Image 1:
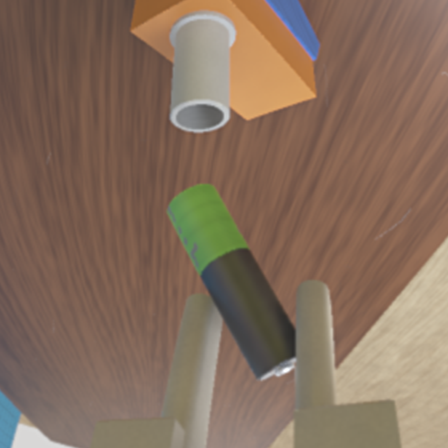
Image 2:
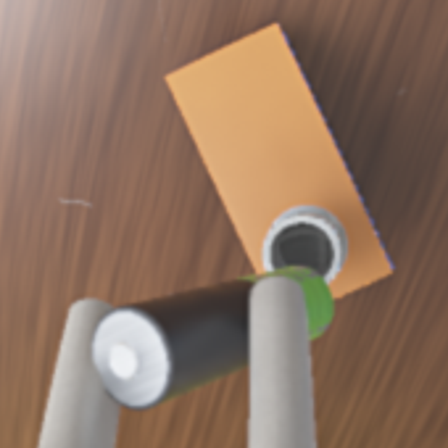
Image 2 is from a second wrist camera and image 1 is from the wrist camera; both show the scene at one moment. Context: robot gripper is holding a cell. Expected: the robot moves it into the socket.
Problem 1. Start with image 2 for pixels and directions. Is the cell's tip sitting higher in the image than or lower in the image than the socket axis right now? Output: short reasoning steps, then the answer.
Tip at (300, 303), socket at (301, 254)
Gap along the axis ≈ 30.4 mm
Pushed straight in, it lands at (306, 286)
Its miss has a component of 31.8 px down in the image
Scale that way ≈ 4.37 px/mm
Offset = 31.8 / 4.37 = 7.3 mm
Final answer: Lower
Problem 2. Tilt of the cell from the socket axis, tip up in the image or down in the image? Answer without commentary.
Up
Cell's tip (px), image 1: (191, 200)
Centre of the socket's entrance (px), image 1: (200, 117)
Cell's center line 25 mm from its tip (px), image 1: (233, 279)
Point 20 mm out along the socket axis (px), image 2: (297, 260)
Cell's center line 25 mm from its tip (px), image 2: (228, 326)
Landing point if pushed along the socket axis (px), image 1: (191, 105)
